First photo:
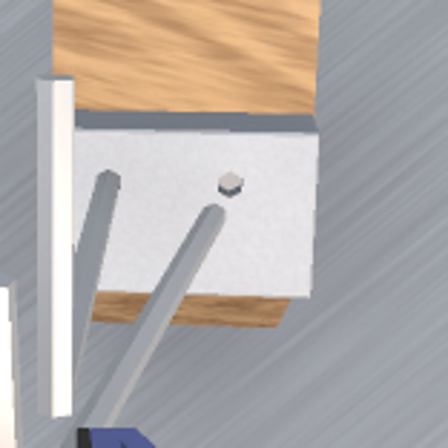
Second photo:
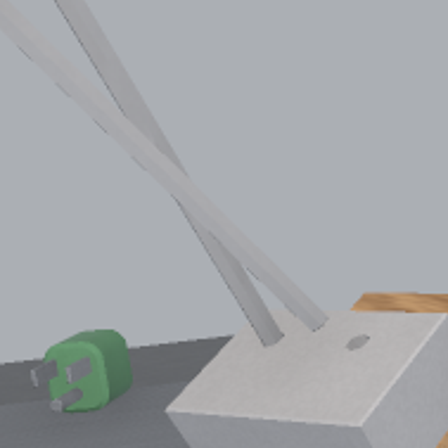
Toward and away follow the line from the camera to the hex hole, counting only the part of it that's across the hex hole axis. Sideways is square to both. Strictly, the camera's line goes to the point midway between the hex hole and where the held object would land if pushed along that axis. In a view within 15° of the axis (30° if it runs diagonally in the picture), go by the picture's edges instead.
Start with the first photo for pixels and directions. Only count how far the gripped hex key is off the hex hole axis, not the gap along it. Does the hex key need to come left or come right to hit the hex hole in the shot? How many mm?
Right, 2 mm
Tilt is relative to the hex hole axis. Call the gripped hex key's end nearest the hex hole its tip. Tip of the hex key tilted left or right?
Right
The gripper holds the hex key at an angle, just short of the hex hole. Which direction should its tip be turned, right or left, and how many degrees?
Left, 13 degrees
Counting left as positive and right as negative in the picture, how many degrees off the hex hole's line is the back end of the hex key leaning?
13°
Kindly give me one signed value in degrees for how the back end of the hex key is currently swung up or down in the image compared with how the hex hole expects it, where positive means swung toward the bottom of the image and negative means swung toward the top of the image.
+8°
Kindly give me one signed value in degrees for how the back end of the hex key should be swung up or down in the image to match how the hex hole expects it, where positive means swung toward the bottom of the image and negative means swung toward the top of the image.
-8°
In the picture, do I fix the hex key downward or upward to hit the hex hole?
Fix it upward in the picture.
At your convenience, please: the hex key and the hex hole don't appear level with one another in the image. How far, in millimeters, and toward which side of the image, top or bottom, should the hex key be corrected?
Toward the top, 2 mm
